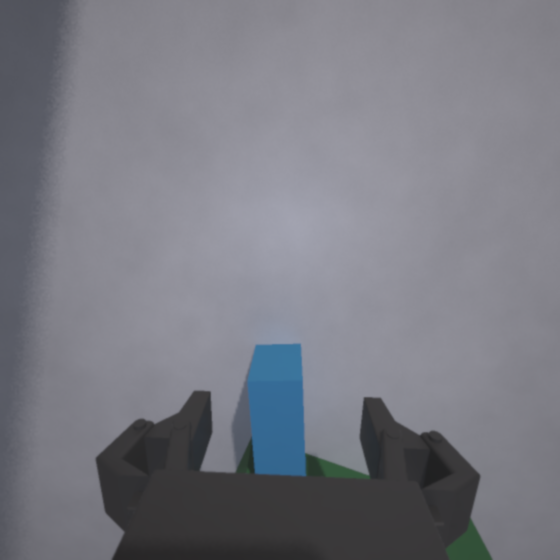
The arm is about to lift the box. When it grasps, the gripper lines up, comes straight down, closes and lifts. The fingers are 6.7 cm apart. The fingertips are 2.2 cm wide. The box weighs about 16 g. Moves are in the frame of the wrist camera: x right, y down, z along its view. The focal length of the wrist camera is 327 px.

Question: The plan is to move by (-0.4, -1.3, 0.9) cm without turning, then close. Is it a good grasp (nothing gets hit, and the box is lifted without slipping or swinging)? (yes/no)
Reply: no

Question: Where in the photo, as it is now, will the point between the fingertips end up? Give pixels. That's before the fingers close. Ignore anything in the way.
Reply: (276, 379)

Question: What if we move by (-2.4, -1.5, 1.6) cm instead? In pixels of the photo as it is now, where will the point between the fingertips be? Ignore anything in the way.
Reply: (237, 372)

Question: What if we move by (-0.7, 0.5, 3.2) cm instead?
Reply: (271, 401)
